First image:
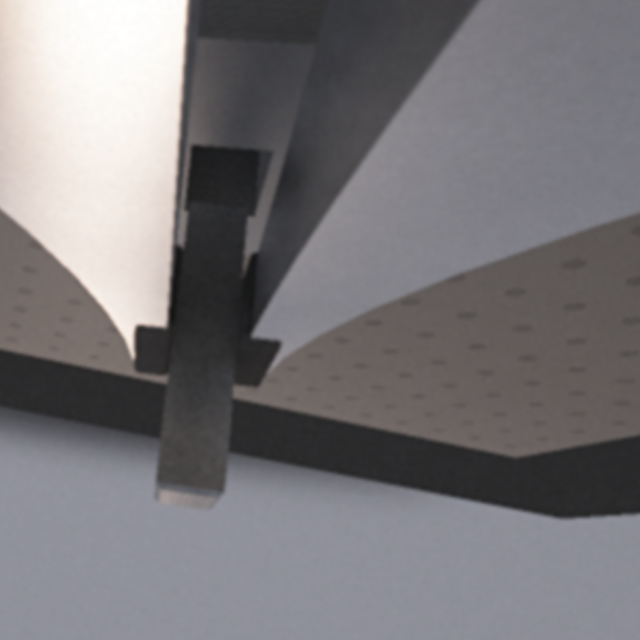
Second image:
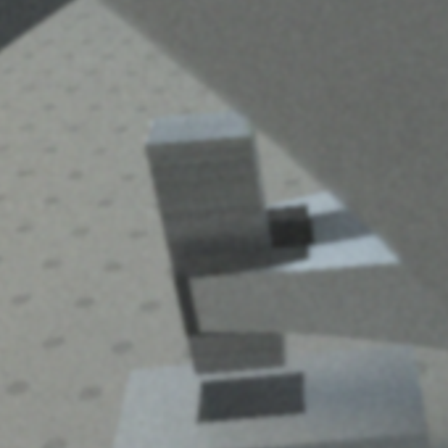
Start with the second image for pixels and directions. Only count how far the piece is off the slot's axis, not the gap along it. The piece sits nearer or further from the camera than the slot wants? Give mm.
Further, 1.4 mm.

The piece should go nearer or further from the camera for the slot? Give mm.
Nearer, 1.4 mm.
